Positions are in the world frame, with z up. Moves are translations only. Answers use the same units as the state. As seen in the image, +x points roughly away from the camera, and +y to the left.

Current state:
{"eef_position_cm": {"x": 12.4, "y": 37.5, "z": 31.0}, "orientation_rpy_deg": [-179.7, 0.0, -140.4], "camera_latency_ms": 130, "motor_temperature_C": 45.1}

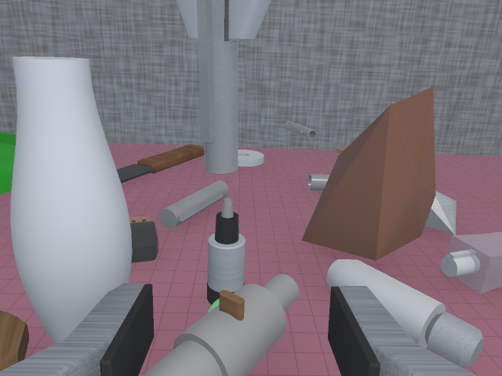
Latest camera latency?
130 ms
